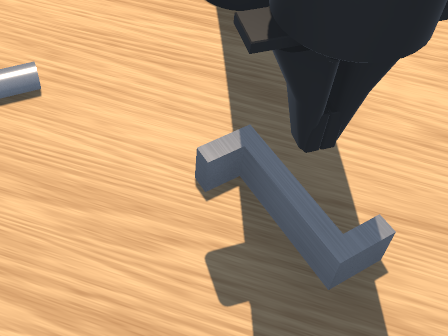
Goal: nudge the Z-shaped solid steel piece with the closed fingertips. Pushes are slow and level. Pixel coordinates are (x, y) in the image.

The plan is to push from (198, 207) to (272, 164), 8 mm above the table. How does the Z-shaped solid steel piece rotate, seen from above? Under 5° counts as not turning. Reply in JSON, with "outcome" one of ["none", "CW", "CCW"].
{"outcome": "CW"}
